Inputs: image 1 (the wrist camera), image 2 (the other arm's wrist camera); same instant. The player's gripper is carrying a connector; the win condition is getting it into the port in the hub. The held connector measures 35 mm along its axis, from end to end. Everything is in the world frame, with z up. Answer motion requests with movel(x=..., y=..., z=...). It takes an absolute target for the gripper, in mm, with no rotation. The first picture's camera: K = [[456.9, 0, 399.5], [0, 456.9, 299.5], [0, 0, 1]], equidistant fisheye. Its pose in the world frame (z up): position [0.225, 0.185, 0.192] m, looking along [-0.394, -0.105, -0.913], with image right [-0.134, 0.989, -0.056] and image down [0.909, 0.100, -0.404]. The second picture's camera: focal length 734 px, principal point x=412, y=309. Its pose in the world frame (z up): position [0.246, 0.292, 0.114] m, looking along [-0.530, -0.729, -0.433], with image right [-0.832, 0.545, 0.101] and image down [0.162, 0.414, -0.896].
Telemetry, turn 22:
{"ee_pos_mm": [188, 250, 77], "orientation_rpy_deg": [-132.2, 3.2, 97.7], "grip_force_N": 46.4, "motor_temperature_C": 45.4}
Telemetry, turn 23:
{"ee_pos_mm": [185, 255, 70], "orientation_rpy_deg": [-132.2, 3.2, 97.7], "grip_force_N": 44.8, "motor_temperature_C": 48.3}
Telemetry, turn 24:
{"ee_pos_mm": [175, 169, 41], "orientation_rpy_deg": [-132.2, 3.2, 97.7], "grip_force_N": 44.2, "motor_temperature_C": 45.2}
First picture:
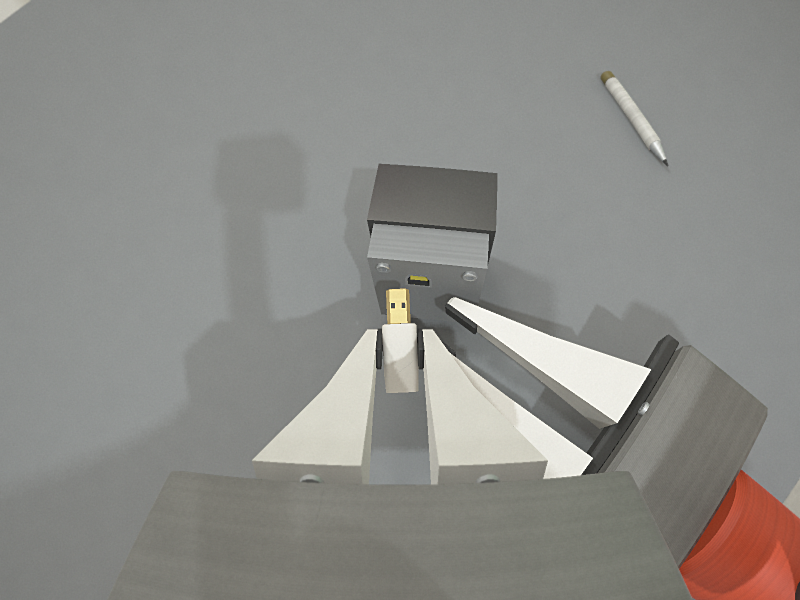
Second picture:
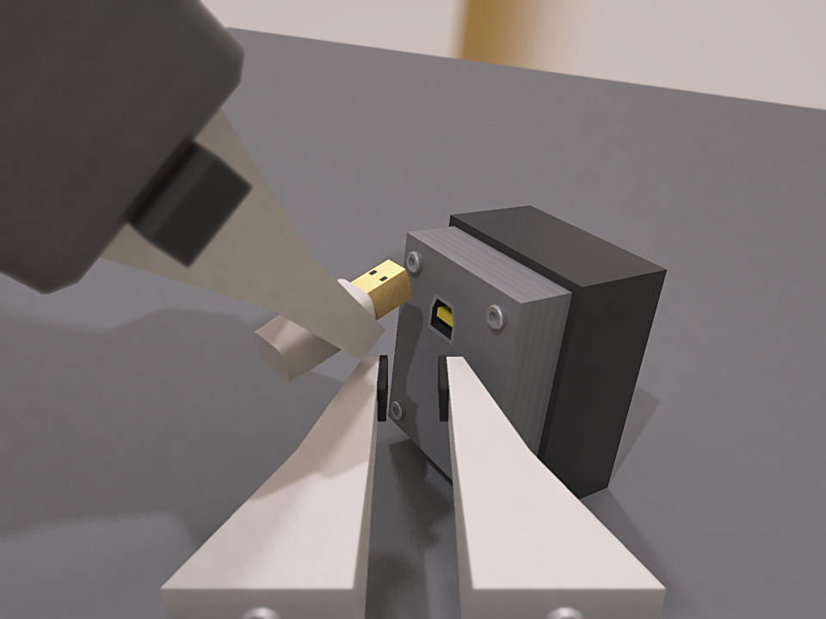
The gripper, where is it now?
[175, 169, 41]
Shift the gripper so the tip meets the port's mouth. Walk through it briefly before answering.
Now at [175, 169, 41]
Move by [-9, 6, -9]
x: 175 - 9 = 166
y: 169 + 6 = 175
z: 41 - 9 = 32
Final answer: movel(x=166, y=175, z=32)
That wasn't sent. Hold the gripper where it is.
movel(x=175, y=169, z=41)
